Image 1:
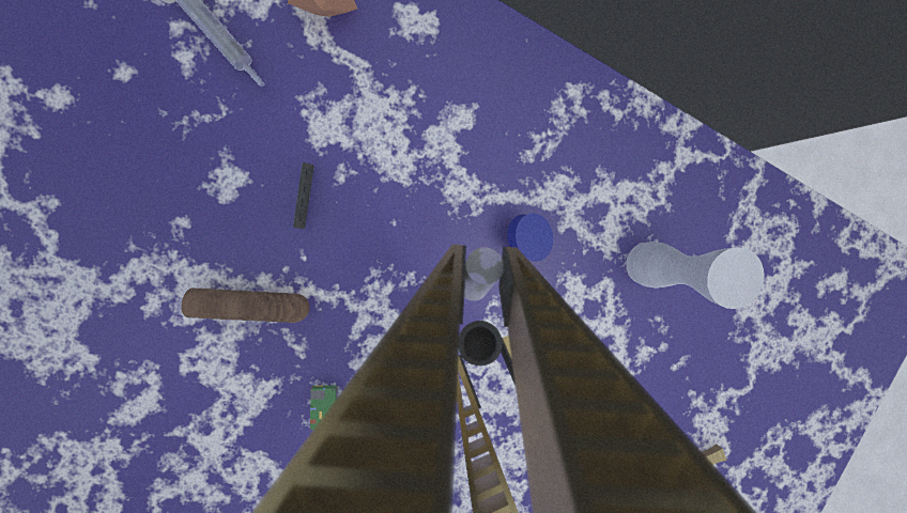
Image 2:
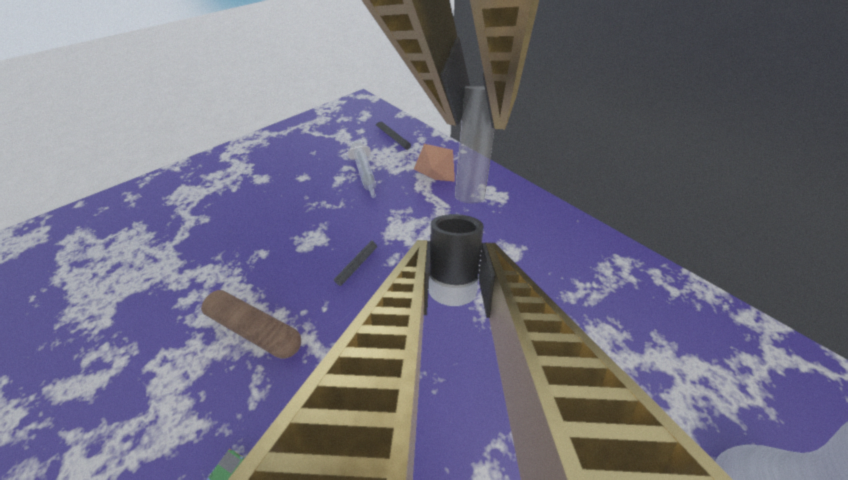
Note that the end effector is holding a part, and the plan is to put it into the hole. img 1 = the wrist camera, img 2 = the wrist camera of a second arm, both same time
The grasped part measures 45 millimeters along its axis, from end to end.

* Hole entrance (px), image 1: [480, 342]
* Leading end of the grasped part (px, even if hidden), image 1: [473, 287]
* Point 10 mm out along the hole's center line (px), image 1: [481, 341]
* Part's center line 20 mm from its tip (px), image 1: [477, 279]
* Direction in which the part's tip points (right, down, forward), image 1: [-0.04, 0.25, 0.97]
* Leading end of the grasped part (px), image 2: [469, 198]
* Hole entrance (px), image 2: [457, 224]
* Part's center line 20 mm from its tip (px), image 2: [474, 153]
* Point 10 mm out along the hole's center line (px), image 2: [458, 199]
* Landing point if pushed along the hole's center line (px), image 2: [469, 202]
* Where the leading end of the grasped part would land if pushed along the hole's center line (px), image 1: [473, 288]
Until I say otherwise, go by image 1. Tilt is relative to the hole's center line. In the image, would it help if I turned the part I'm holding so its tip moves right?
Yes
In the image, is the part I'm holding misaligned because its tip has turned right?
No
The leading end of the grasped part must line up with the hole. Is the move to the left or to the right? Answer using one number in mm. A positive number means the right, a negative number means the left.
2.8
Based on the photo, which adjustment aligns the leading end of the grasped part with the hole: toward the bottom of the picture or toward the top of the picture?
Down
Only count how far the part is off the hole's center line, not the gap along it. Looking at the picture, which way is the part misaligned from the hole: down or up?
Up
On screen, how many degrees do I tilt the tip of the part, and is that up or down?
2°, down
